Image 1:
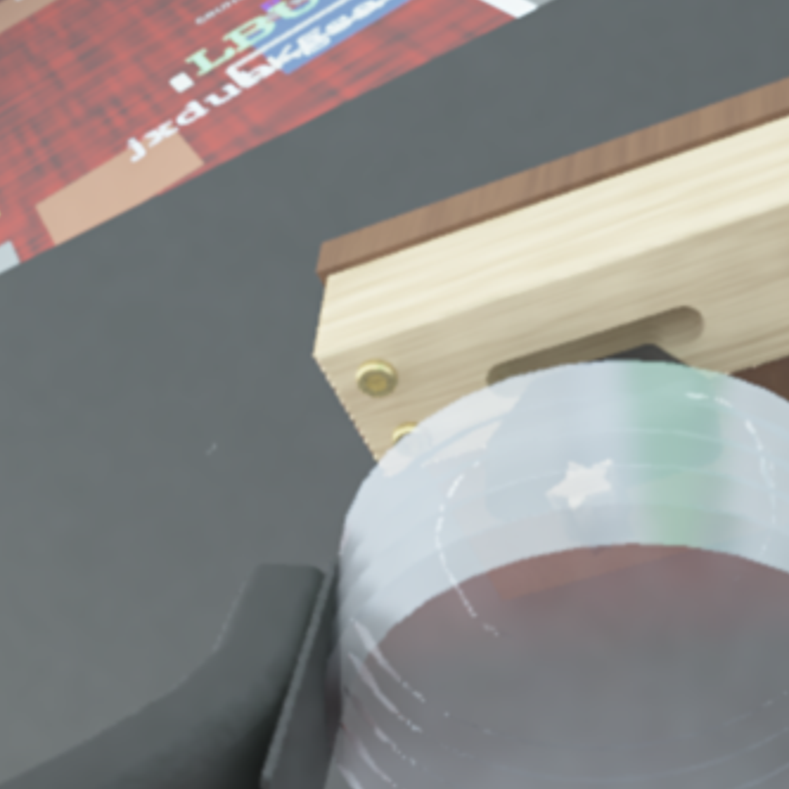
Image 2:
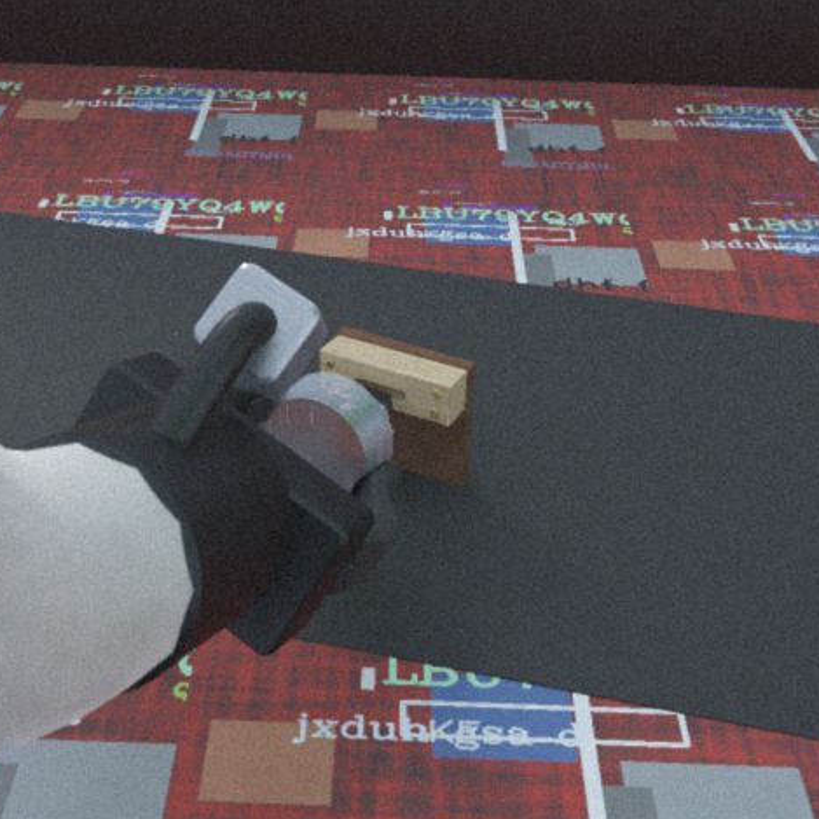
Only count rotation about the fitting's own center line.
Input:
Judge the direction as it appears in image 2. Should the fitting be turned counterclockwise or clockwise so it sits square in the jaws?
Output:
Clockwise
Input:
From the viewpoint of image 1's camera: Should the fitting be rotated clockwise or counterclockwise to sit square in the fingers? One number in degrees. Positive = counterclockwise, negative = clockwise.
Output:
-23
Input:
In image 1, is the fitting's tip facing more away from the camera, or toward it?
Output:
Away
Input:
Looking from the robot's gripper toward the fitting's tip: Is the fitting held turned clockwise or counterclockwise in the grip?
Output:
Counterclockwise
